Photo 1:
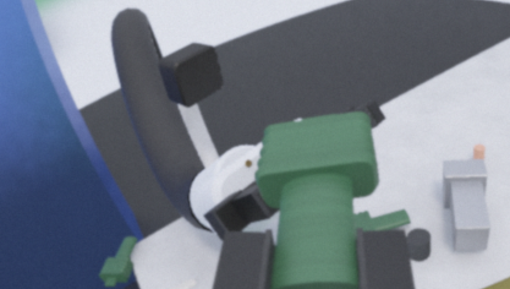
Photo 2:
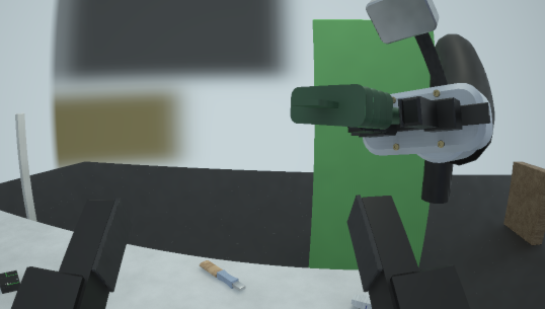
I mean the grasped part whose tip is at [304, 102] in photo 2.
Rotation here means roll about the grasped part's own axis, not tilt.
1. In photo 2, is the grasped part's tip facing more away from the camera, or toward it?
Toward
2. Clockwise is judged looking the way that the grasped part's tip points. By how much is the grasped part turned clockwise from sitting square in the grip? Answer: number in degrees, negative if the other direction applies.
-8.5
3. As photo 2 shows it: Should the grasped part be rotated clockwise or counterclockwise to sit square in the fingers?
Counterclockwise
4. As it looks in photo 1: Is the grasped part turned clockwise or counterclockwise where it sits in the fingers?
Counterclockwise
